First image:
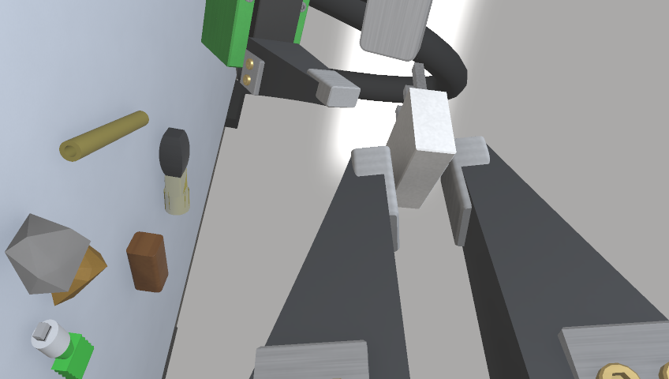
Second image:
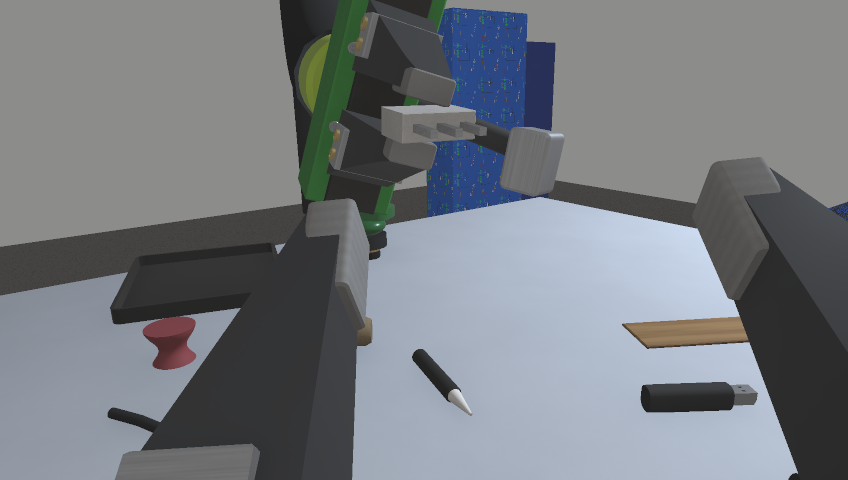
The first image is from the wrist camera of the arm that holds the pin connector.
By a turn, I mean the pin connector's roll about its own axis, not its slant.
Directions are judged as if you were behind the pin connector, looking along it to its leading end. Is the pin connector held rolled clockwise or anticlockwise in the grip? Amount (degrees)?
clockwise, 16°
